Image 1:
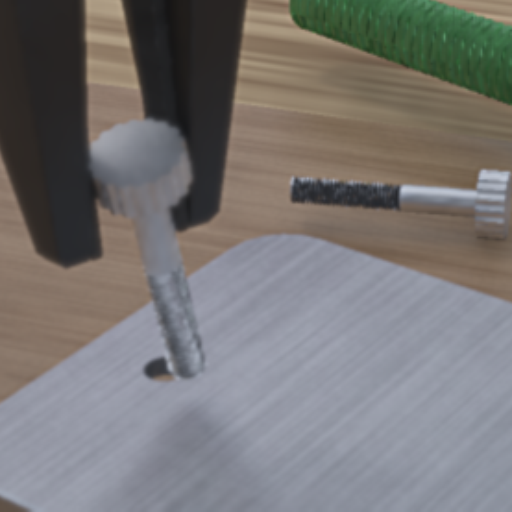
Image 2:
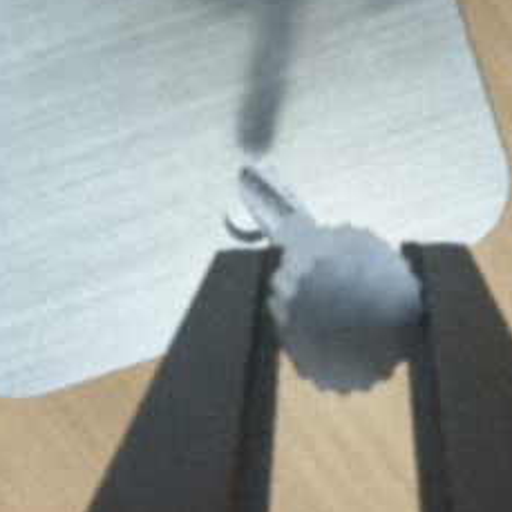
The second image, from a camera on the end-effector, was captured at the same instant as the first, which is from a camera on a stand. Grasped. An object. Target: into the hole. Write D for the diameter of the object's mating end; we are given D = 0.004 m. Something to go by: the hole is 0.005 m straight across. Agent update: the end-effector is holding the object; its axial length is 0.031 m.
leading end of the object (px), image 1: [188, 367]
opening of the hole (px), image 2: [250, 219]
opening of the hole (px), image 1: [165, 368]
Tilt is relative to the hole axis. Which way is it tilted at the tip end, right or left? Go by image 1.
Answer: right
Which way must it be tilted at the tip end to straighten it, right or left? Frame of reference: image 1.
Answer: left
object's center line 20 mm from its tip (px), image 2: [309, 257]
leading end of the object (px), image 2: [254, 180]
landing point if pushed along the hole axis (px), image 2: [256, 163]
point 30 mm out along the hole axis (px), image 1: [149, 119]
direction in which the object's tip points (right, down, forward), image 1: [0.13, 0.75, 0.64]
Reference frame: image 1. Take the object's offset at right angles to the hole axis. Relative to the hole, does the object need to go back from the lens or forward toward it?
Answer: Back from the lens, 5.3 mm.
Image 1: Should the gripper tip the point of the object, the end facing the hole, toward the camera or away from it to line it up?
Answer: Toward the camera
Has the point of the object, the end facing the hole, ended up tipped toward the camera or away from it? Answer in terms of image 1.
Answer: Away from it
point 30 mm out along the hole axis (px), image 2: [232, 445]
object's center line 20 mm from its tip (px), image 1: [155, 233]
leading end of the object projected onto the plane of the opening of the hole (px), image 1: [189, 394]
